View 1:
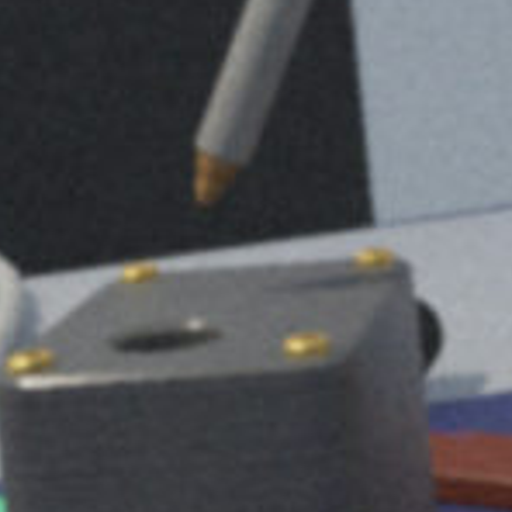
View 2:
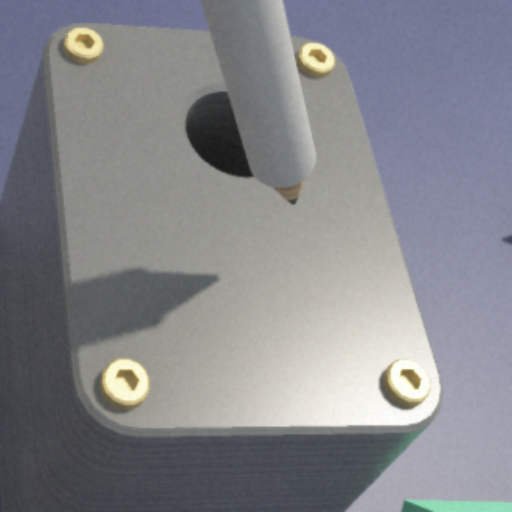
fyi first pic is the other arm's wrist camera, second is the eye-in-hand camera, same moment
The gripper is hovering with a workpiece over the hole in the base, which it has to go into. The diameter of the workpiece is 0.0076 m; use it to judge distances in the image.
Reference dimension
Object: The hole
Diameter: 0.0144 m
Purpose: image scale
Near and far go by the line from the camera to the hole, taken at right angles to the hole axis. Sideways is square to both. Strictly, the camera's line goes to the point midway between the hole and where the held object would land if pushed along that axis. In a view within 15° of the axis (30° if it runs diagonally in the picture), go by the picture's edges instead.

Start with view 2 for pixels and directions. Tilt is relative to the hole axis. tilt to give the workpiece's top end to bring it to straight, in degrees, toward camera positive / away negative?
-15°

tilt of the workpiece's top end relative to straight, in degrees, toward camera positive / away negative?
+15°

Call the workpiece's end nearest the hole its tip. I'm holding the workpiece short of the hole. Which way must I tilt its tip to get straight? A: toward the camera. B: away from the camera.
A

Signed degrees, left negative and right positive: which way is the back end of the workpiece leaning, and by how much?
-22°

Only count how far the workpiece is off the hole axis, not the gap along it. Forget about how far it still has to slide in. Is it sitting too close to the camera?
Yes

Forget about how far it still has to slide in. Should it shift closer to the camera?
No

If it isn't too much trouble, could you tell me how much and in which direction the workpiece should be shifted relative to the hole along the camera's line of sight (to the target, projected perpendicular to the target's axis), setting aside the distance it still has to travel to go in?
15.9 mm away from the camera

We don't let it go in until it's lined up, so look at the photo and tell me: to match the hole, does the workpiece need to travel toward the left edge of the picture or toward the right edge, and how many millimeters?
Toward the left edge, 10.4 mm

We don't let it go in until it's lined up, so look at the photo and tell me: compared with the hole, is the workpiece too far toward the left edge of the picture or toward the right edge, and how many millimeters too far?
Toward the right edge, 10.4 mm

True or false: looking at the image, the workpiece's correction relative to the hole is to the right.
False
